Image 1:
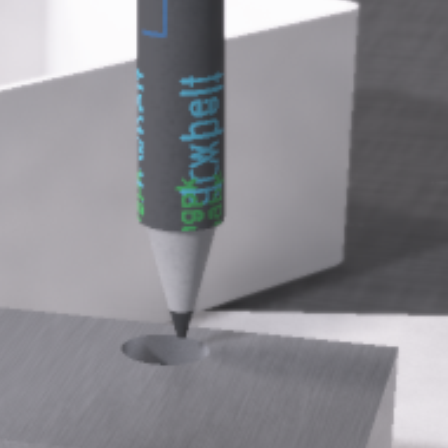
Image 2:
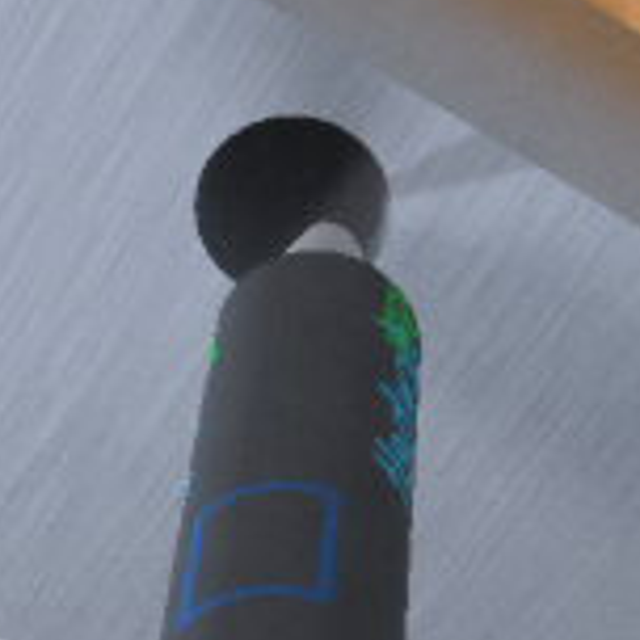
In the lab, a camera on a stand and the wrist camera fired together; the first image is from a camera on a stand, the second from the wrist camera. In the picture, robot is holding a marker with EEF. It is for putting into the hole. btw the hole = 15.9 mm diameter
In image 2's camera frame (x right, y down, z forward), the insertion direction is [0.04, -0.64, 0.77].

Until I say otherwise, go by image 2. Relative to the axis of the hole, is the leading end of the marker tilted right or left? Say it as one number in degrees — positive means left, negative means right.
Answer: -2
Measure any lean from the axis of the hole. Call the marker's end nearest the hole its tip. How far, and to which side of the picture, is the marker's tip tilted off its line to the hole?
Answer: 2° to the right
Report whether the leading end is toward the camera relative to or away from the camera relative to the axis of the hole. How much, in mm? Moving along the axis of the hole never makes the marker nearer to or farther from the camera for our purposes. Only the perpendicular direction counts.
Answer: toward, 0.2 mm
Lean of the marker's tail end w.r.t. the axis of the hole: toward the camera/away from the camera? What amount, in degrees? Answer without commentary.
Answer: toward, 1 deg
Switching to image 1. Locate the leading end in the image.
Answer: (181, 337)
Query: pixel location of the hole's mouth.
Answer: (165, 349)
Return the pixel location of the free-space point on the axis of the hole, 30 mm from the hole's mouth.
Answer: (170, 191)
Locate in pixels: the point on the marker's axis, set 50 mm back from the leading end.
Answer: (181, 67)
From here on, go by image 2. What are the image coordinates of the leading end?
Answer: (331, 221)
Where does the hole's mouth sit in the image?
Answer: (292, 209)
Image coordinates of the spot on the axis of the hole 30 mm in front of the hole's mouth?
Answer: (281, 391)
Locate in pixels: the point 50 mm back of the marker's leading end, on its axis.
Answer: (295, 534)
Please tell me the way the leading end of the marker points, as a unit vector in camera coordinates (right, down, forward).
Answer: [0.07, -0.62, 0.78]
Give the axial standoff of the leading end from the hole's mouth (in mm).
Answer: 2.1 mm
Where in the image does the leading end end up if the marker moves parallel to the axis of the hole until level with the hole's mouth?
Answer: (331, 209)
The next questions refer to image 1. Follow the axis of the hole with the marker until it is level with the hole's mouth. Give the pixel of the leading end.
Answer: (181, 348)
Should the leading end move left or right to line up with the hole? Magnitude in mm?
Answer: left, 2.9 mm
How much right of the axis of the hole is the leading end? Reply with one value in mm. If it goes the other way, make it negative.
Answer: 2.9
